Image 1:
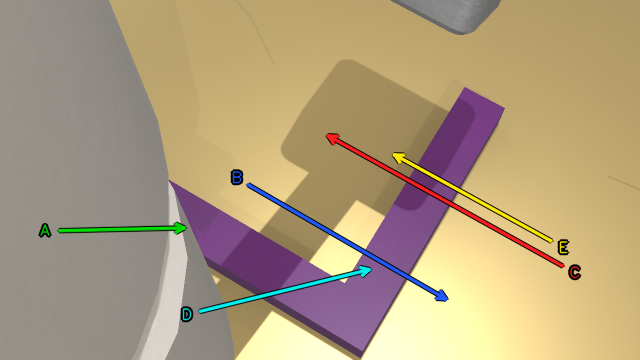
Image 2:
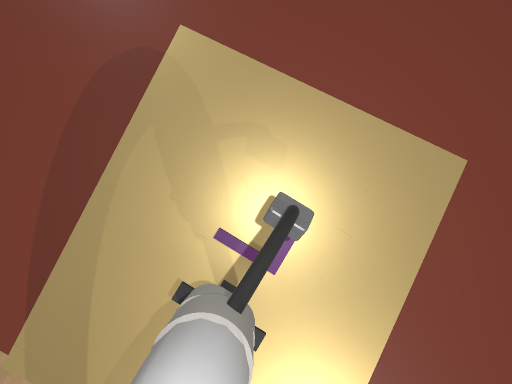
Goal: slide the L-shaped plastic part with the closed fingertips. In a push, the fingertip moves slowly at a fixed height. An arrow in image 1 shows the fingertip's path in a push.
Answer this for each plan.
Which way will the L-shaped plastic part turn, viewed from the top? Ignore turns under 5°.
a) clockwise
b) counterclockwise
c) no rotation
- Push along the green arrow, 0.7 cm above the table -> a
